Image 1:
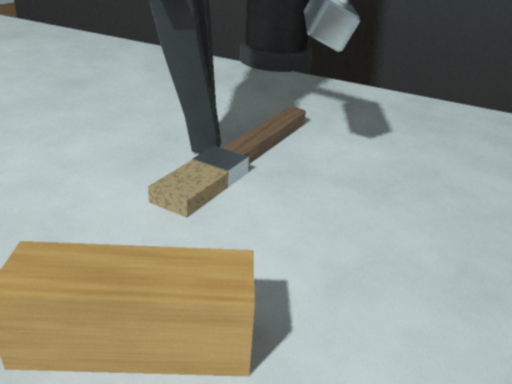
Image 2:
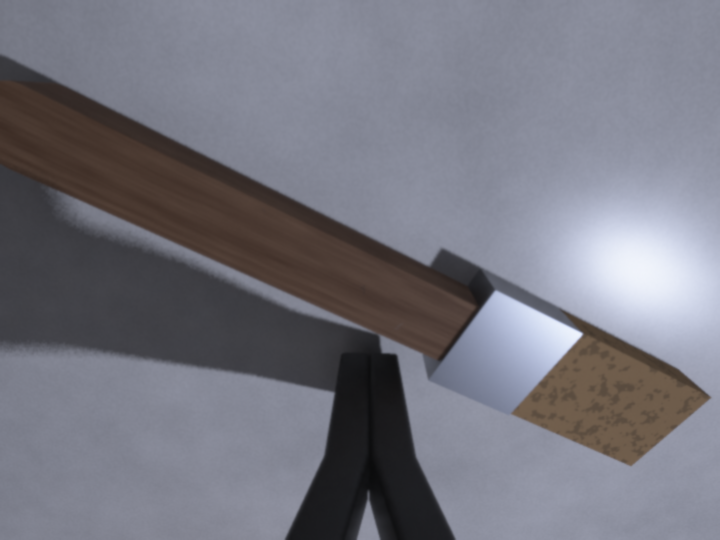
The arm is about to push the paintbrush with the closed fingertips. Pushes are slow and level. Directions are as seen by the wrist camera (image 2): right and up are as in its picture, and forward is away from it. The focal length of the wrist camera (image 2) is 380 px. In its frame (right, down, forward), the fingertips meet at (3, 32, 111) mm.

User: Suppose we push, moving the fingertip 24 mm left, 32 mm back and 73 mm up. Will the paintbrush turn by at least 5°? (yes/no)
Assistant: yes
